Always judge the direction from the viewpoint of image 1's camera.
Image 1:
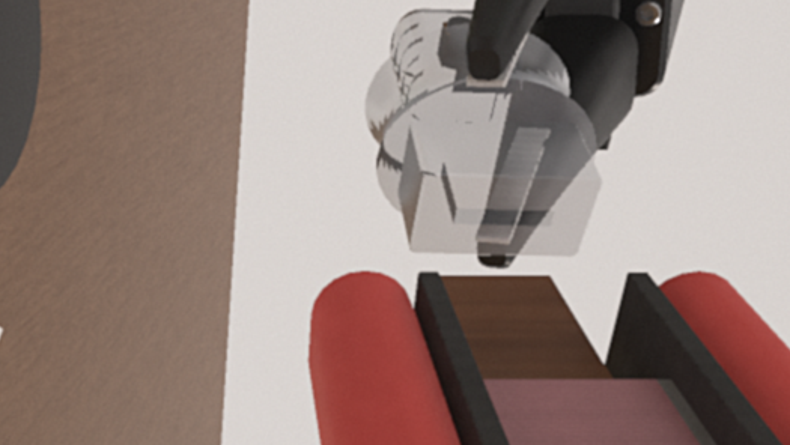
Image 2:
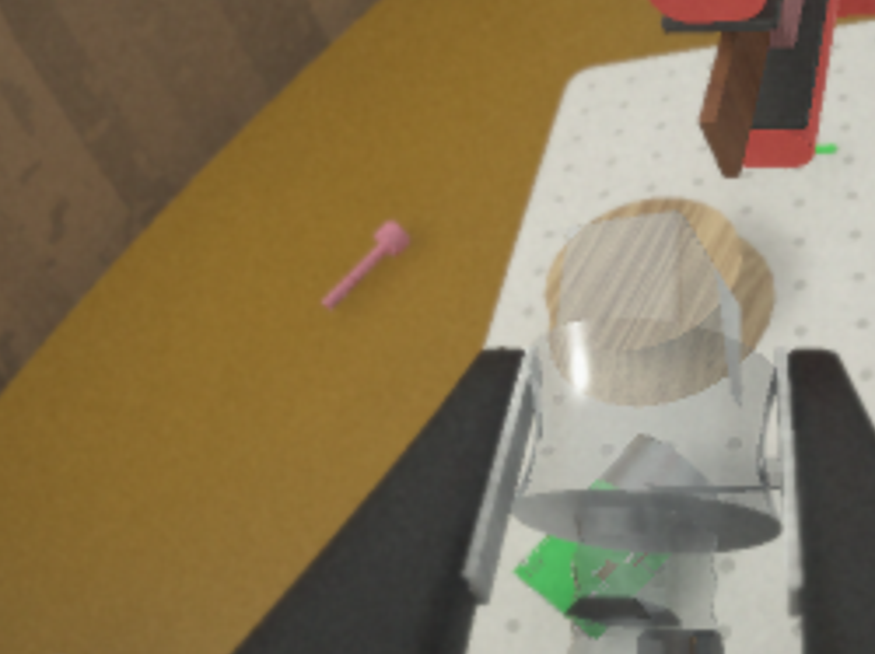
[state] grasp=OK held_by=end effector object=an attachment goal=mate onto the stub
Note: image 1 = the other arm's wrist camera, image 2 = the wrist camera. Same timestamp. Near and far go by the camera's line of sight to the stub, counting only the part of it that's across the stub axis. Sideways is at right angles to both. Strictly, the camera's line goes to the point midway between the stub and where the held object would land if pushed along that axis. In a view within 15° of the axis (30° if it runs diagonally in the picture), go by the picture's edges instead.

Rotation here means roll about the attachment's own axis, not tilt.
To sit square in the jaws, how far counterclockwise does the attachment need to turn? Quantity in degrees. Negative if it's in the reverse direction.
14.3
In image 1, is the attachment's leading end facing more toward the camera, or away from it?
toward
